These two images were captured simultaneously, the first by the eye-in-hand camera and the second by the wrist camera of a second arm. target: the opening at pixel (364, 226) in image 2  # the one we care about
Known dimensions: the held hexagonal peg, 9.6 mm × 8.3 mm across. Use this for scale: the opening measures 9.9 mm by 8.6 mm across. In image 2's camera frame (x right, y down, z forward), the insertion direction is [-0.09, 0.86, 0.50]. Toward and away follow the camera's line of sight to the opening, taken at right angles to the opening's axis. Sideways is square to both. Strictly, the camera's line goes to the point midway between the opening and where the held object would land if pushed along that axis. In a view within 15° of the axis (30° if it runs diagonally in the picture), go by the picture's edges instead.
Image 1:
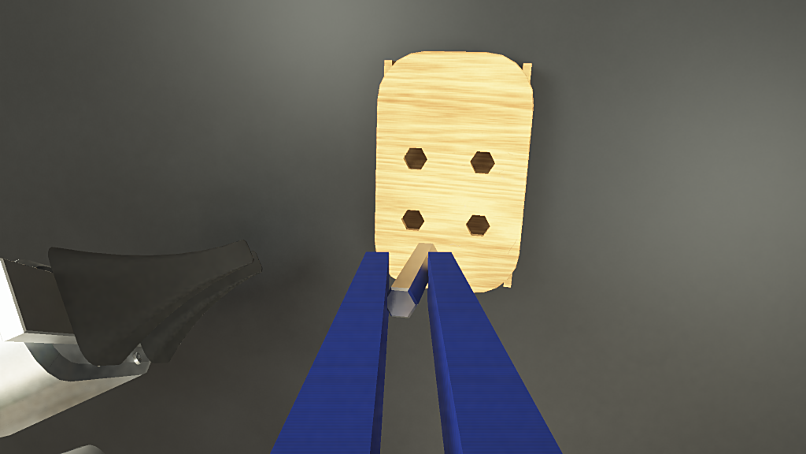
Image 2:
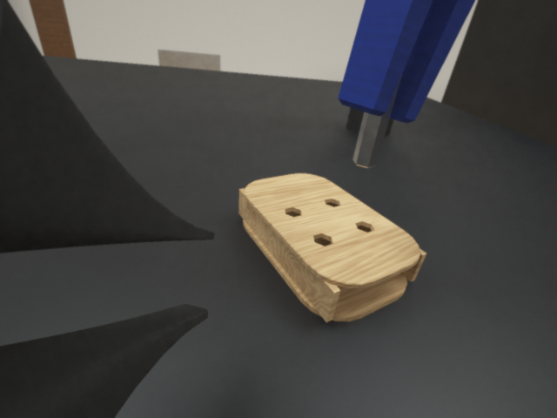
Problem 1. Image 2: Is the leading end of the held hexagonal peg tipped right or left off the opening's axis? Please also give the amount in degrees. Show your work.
Leading end at [363, 163]
10 mm back along its center line: [370, 140]
If it were straight, that would be at [370, 140]
The difference has a component of 0.0 px left
At about 2.64 px/mm, that's 0.0 / 2.64 = 0.0 mm
Its back end leans asin(0.0 / 10) = 0° that way
Answer: 0°
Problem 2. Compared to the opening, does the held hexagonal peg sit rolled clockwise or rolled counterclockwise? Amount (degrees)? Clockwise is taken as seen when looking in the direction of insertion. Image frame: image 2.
Counterclockwise, 2°
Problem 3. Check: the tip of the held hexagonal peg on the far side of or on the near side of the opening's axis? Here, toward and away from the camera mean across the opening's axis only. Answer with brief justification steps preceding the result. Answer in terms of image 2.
Image 2: leading end at [363, 163], opening at [364, 226]
Image 1: leading end at [426, 254], opening at [477, 225]
Let g be the gap along the axis, d the offset away from image 2's camera, and s the offset to the right in image 2
s ≈ -7.6 mm
In image 2 it looks 24.5 mm out along the axis: 0.85 g + 0.52 d + 0.02 s = 24.5
In image 1 it looks 13.8 mm out along the axis: 0.25 g - 0.72 d + 0.64 s = 13.8
Solving: g = 37.0 mm, d = -13.1 mm
Answer: Near side
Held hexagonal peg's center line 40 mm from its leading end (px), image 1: [401, 299]
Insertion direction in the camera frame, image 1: [0.20, -0.25, 0.95]
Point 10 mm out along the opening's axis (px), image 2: [369, 209]
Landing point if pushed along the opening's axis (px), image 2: [345, 236]
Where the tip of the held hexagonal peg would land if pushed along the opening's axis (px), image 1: [440, 227]
